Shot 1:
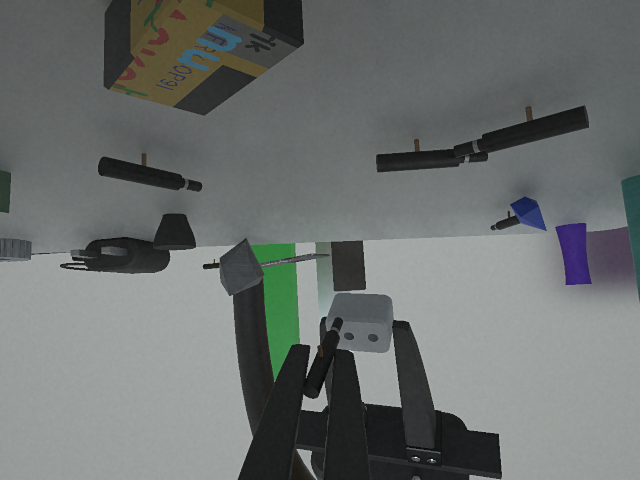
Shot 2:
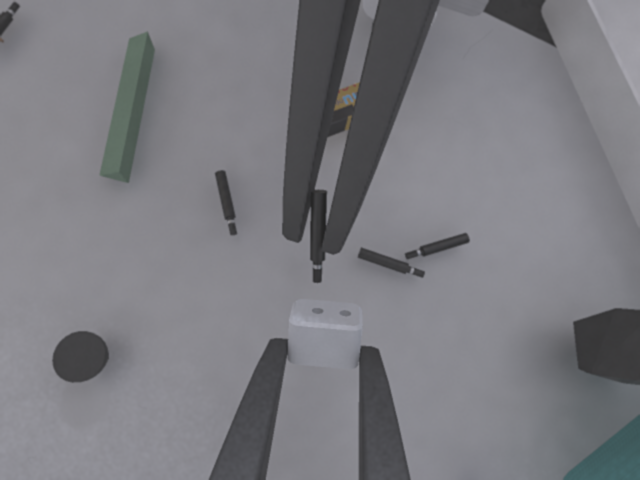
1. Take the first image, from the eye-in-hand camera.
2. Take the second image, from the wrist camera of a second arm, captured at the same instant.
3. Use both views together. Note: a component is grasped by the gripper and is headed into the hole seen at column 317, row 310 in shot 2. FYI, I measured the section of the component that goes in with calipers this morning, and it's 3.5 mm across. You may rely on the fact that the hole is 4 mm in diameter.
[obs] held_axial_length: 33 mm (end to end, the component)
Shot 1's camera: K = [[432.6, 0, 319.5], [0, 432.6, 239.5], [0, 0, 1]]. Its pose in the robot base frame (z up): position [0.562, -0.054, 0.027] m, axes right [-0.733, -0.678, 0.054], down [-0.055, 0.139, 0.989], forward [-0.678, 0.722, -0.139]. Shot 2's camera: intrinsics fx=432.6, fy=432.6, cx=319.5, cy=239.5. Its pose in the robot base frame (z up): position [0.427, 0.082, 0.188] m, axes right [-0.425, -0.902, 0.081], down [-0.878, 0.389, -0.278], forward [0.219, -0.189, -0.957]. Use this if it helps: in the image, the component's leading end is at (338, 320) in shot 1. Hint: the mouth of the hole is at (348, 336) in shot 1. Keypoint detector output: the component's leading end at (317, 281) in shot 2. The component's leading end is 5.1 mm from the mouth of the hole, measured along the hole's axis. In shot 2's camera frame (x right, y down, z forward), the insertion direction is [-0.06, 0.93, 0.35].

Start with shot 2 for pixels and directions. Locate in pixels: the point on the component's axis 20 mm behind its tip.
(318, 228)
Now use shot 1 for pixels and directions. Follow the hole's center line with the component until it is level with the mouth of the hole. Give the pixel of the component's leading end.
(341, 311)
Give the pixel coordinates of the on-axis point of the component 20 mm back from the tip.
(322, 360)
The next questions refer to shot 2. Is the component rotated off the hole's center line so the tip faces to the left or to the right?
right
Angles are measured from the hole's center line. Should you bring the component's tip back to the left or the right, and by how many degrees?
The left, 2°
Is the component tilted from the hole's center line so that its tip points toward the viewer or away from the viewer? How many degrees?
1 deg toward
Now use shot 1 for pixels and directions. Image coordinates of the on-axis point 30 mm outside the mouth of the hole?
(330, 399)
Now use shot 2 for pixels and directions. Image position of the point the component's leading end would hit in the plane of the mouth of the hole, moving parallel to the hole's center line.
(316, 293)
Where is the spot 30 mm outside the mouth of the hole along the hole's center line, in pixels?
(323, 227)
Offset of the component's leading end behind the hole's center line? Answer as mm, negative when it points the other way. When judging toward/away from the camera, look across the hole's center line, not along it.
12.1
